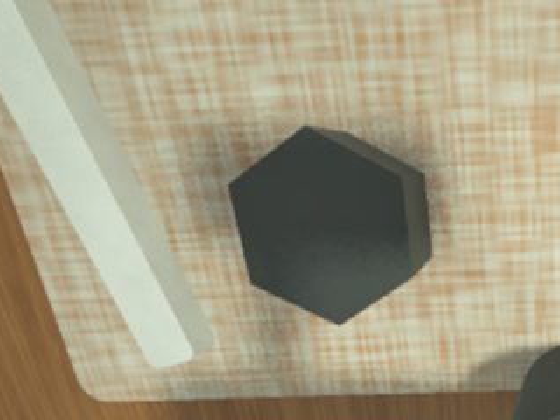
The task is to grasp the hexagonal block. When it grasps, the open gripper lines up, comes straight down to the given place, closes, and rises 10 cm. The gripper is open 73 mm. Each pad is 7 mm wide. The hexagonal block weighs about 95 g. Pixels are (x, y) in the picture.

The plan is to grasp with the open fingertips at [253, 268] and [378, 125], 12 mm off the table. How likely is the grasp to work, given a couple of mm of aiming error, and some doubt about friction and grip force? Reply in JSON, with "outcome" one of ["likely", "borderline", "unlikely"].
{"outcome": "borderline"}
